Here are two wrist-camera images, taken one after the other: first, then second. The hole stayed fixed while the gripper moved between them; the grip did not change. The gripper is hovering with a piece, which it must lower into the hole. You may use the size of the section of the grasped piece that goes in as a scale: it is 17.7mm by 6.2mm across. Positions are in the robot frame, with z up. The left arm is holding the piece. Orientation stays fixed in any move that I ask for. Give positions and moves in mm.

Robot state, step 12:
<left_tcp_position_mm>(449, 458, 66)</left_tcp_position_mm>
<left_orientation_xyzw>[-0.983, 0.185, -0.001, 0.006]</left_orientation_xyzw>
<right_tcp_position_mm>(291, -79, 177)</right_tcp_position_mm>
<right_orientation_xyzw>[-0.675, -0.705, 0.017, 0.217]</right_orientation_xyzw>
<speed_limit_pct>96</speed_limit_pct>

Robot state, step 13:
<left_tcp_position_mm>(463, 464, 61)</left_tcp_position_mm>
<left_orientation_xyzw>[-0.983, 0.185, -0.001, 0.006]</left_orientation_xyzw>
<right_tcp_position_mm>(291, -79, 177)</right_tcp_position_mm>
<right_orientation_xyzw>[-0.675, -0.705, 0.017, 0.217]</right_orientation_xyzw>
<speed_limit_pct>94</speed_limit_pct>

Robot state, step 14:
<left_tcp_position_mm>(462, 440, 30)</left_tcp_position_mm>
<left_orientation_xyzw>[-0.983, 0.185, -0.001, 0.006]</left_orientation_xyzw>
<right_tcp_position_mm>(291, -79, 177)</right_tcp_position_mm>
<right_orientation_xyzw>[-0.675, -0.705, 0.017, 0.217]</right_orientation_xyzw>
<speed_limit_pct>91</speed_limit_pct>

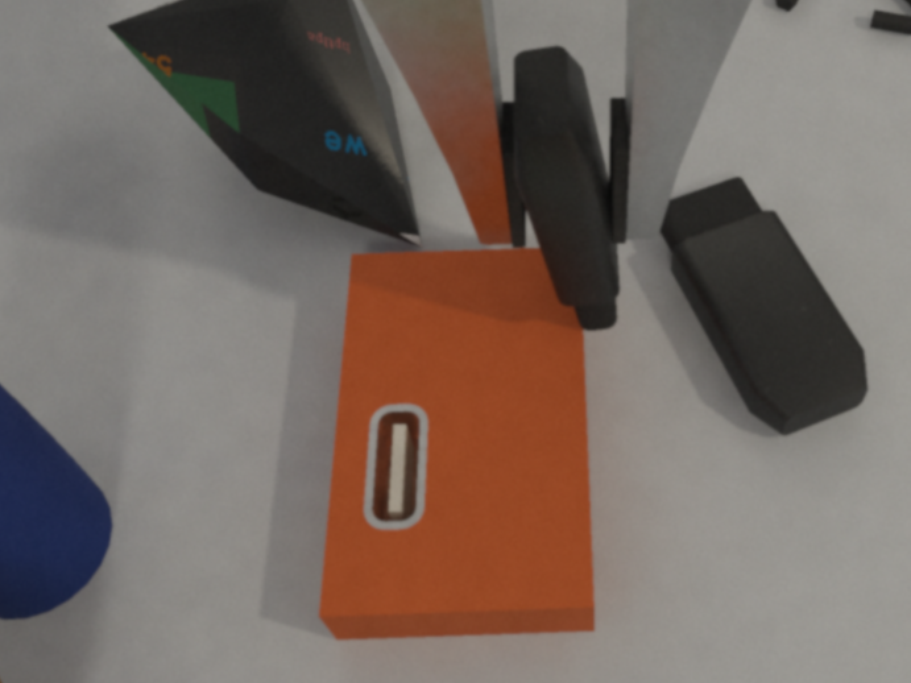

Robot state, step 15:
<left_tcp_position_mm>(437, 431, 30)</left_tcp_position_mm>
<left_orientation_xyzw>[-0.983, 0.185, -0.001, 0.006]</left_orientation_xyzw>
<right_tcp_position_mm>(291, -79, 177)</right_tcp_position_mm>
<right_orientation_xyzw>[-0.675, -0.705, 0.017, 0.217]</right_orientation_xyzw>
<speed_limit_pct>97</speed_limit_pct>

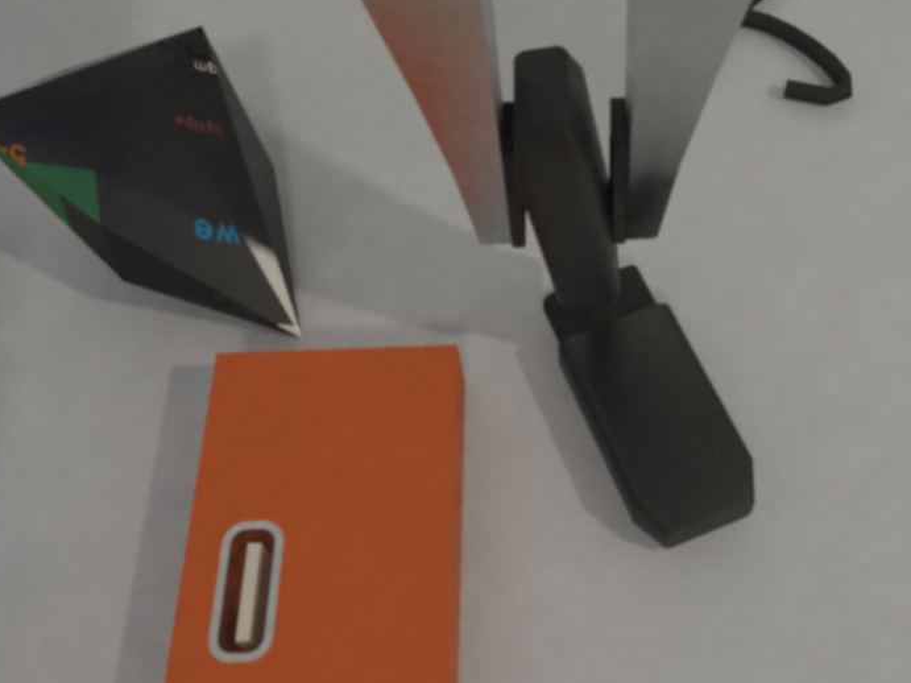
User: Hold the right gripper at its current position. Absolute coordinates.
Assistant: (291, -79, 177)
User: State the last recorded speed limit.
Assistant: 97%
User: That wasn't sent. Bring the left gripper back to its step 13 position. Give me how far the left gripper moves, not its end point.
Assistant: (26, 33, 31)
